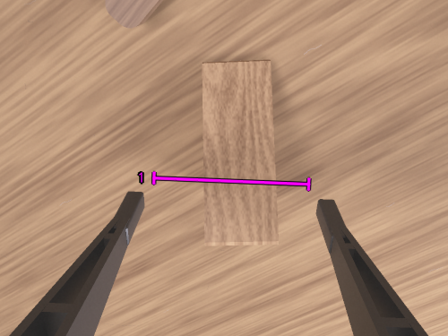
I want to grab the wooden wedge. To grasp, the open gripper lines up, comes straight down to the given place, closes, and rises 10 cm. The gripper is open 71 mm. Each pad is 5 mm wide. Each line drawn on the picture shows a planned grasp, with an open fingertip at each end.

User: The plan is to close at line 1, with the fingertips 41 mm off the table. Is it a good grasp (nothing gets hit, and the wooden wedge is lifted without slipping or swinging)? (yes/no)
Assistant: no
